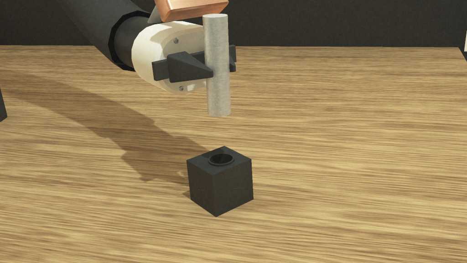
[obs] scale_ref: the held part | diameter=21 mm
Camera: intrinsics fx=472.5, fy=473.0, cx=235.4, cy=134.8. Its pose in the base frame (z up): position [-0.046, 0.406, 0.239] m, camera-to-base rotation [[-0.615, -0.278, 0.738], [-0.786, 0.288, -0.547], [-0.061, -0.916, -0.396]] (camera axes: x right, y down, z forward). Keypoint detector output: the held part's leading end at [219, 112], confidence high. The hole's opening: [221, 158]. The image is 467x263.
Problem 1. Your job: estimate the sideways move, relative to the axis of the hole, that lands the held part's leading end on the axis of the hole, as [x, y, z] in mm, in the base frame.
[-0.3, 2.3, 0.0]
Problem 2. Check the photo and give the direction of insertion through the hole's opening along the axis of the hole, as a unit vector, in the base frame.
[0.00, 0.00, -1.00]
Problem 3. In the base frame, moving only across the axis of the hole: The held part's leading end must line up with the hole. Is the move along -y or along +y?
+y
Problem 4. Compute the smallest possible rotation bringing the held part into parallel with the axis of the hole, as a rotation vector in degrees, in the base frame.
[-2, 1, 0]
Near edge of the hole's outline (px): [221, 163]
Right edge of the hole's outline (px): [232, 157]
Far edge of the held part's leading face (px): [218, 108]
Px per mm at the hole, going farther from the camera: 0.5
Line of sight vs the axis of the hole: 64.0 degrees
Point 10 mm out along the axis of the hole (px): [220, 148]
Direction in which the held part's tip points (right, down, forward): [0.03, 0.92, 0.39]
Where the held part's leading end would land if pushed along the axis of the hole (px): [222, 157]
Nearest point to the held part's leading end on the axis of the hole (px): [217, 113]
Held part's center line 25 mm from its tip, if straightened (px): [217, 86]
